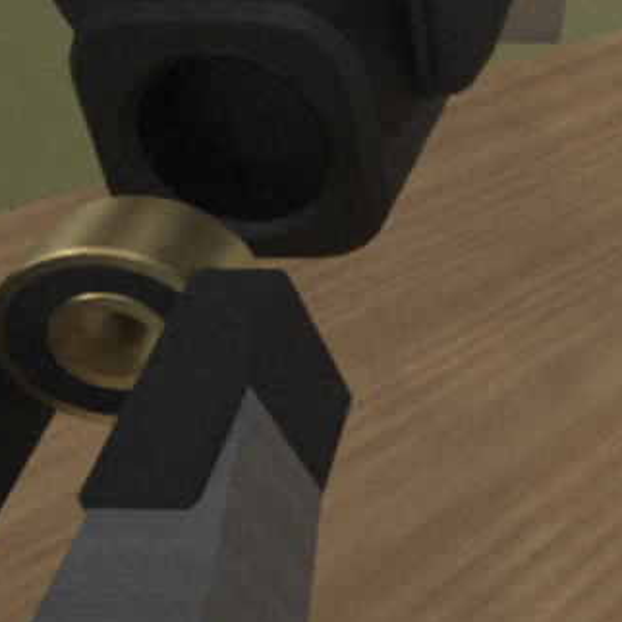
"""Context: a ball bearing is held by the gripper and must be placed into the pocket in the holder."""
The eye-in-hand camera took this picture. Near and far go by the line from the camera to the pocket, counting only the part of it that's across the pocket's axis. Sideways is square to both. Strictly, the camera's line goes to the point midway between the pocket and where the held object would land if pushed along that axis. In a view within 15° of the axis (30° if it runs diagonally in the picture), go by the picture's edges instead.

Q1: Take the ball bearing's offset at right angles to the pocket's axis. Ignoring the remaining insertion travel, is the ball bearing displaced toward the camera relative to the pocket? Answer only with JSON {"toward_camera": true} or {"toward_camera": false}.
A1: {"toward_camera": false}
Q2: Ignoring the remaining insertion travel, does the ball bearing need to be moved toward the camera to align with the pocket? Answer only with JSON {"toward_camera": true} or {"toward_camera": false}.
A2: {"toward_camera": true}
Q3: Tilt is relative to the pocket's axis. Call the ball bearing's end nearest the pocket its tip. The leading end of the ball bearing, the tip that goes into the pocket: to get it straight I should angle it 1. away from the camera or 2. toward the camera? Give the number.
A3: 2
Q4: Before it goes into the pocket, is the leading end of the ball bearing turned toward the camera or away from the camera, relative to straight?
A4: away
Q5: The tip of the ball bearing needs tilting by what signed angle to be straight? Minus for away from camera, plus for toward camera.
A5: +4°
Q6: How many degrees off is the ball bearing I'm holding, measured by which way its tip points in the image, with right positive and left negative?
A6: -4°
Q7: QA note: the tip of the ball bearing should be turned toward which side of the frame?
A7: Right
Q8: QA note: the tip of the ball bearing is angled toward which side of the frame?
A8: Left
